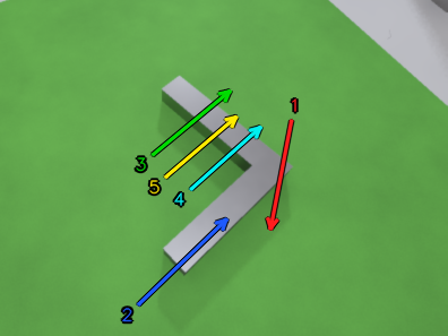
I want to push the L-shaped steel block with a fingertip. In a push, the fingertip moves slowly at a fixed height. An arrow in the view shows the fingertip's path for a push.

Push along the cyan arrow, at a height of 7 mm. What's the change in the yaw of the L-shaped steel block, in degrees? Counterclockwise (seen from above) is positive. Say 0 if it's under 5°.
0
